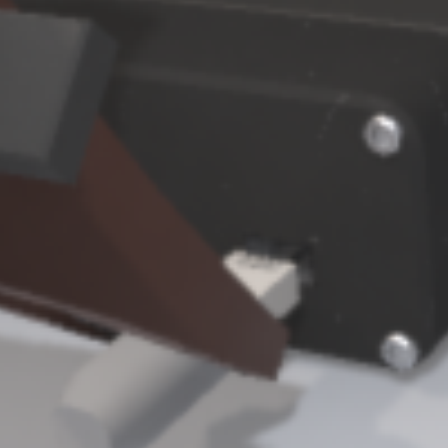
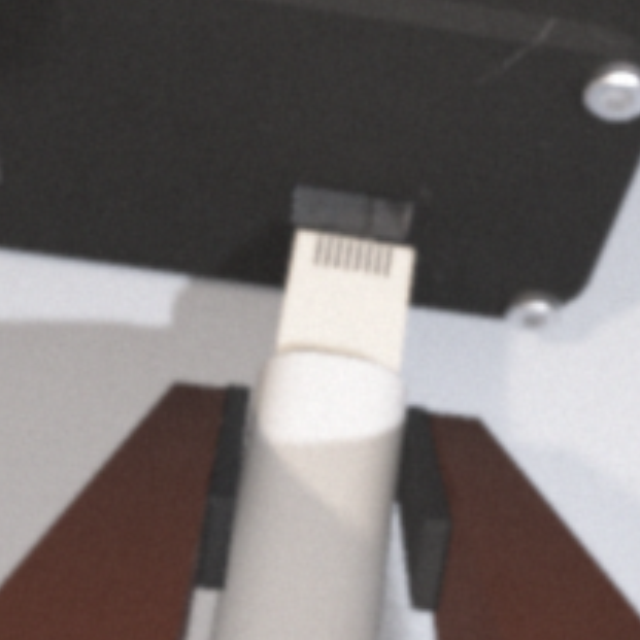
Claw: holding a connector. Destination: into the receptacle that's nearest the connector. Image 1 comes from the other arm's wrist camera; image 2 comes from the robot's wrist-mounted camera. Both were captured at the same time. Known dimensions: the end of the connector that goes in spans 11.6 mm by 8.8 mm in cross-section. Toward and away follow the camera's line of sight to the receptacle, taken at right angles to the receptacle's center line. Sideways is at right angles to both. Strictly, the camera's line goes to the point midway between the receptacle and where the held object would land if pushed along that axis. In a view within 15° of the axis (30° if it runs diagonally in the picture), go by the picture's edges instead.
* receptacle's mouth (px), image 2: (351, 213)
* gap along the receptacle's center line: 5.1 mm
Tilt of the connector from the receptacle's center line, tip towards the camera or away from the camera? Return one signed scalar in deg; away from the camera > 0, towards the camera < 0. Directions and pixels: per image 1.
-1
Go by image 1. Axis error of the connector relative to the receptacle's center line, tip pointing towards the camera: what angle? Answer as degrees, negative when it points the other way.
+1
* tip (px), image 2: (352, 256)
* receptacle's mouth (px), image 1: (280, 260)
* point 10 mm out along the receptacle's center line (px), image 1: (249, 286)
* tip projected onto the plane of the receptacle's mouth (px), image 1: (283, 262)
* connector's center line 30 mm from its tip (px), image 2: (310, 531)
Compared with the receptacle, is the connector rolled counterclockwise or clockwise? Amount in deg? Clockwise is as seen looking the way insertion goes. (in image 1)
clockwise, 1 degree
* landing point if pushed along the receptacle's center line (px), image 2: (357, 215)
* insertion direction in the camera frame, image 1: [0.34, -0.39, 0.86]
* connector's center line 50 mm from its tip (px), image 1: (88, 430)
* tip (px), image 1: (267, 275)
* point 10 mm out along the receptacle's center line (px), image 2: (341, 294)
